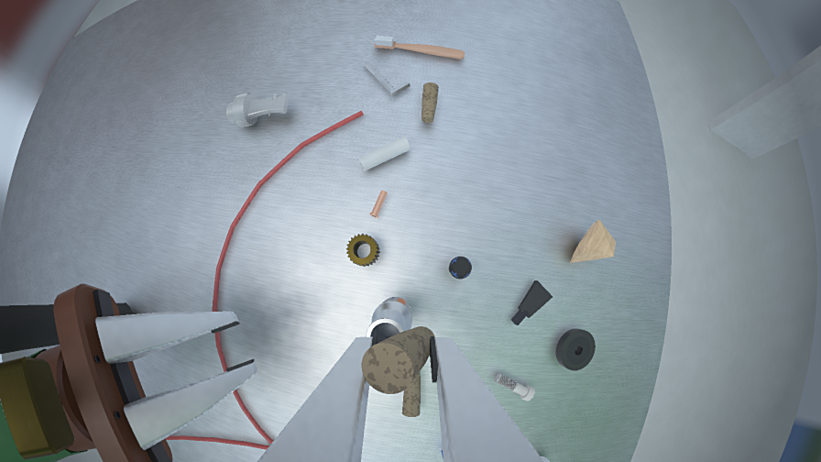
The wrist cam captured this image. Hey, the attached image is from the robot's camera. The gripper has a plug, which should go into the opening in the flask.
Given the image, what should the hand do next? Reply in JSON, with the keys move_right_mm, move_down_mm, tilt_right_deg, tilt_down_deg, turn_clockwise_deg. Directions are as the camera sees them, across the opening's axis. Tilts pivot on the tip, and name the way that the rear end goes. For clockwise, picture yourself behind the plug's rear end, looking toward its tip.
{"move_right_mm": -18.6, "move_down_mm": 4.5, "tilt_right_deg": 17, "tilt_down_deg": -1, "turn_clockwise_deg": 0}
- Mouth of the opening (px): [385, 337]
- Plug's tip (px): [421, 339]
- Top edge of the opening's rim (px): [385, 322]
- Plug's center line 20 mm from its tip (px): [409, 350]
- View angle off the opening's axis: 12 degrees
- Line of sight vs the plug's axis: 19 degrees
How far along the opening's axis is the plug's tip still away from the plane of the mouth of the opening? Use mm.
Can't tell exactly from nearly end-on: probably 18 to 36 mm. A side view would settle it.
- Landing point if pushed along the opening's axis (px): [419, 329]
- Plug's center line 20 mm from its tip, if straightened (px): [424, 350]
